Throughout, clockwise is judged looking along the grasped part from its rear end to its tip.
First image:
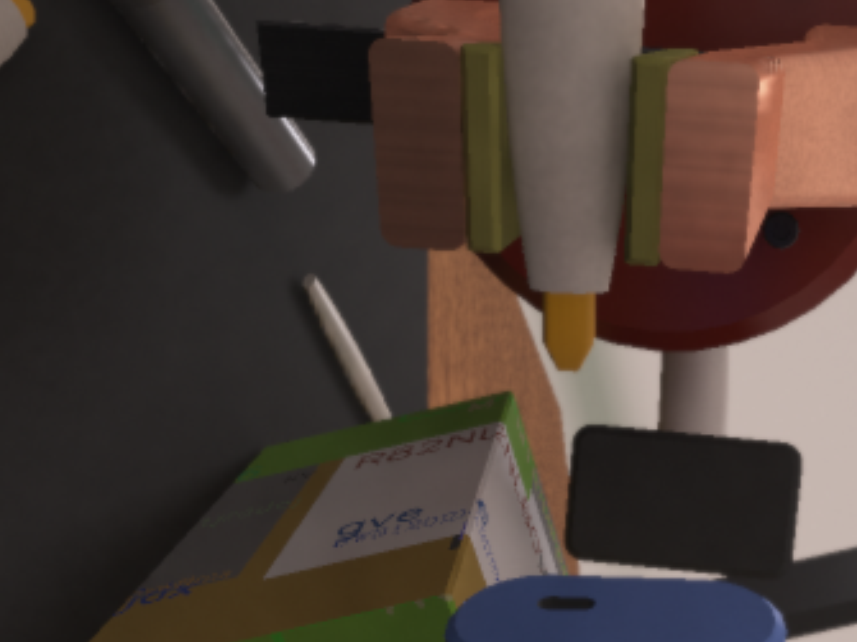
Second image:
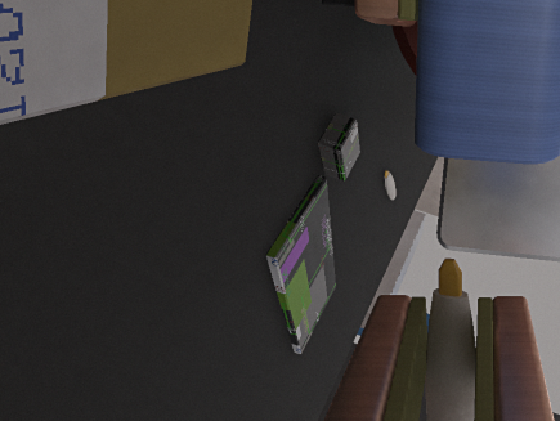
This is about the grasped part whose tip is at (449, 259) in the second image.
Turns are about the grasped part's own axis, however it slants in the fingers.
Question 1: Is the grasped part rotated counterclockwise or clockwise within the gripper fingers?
Counterclockwise
